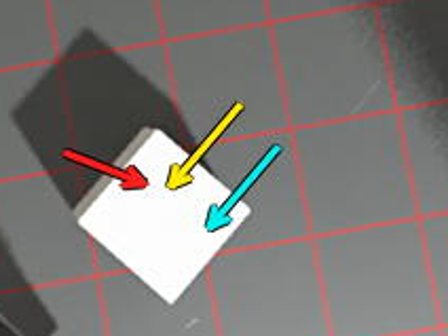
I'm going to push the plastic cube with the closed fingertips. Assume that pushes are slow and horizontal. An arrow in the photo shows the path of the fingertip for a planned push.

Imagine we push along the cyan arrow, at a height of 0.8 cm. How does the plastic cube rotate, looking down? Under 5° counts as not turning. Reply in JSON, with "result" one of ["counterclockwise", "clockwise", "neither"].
{"result": "clockwise"}
